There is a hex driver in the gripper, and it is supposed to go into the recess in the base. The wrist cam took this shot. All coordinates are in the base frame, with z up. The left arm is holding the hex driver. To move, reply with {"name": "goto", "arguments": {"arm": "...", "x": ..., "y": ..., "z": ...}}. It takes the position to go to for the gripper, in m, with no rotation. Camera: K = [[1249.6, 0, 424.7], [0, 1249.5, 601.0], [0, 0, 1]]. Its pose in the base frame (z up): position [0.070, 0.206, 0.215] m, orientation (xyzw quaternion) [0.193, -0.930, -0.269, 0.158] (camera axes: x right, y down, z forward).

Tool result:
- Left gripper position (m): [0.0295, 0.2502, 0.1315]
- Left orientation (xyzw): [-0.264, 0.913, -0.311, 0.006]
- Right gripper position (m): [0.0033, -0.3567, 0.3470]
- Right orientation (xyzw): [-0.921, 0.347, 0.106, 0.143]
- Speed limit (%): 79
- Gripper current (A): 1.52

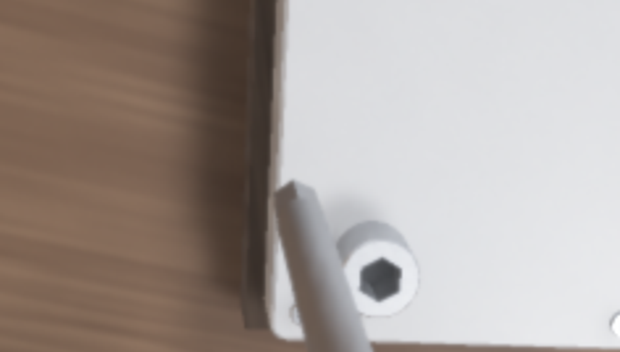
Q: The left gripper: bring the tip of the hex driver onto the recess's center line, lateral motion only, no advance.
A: {"name": "goto", "arguments": {"arm": "left", "x": 0.0094, "y": 0.2585, "z": 0.1315}}
